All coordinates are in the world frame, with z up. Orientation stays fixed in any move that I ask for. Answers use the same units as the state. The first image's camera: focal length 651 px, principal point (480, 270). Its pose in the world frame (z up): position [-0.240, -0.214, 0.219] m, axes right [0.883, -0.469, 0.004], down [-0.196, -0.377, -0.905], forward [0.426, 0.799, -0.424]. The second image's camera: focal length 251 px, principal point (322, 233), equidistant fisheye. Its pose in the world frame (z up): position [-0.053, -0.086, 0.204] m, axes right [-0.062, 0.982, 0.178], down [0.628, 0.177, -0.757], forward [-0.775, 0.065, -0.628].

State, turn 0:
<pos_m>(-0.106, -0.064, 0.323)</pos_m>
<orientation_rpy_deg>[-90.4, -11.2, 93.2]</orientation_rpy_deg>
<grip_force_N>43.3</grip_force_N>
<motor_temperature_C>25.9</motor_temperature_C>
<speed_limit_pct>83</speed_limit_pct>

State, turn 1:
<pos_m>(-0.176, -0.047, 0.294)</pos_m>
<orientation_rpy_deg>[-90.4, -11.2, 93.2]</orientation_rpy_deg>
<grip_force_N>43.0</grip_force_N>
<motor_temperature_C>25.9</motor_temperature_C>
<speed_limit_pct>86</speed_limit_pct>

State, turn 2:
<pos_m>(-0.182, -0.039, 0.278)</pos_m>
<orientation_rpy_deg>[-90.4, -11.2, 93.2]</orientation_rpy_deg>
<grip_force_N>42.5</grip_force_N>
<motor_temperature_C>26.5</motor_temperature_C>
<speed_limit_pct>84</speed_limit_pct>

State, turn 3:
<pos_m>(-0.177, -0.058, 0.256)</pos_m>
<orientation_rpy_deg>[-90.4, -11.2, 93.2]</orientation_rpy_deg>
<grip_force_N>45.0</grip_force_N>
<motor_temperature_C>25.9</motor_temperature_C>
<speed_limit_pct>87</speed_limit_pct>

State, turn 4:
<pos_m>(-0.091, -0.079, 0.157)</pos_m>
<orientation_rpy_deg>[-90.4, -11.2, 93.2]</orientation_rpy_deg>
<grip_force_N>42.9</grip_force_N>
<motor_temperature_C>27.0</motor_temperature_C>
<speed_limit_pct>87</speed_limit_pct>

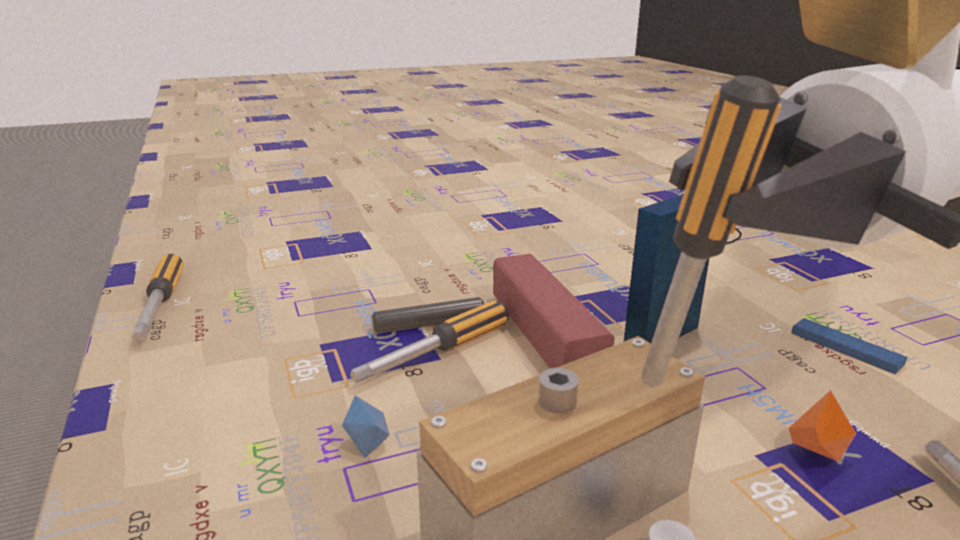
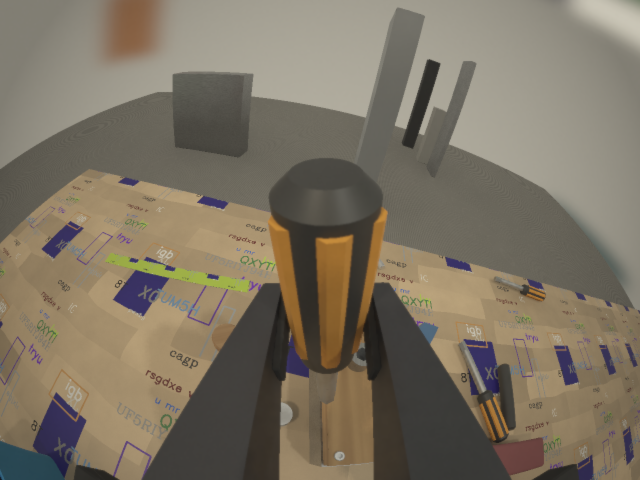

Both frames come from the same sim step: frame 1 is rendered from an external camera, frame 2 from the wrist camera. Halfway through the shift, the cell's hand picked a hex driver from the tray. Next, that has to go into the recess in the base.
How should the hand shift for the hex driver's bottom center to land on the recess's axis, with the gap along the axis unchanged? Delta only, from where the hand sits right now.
(-0.028, 0.020, 0.000)

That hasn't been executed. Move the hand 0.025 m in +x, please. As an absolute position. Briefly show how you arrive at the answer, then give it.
Now at (-0.091, -0.079, 0.157)
Move by (0.025, 0.000, 0.000)
x: -0.091 + 0.025 = -0.066
y: -0.079 + 0.000 = -0.079
z: 0.157 + 0.000 = 0.157
Answer: (-0.066, -0.079, 0.157)

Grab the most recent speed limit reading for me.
87%
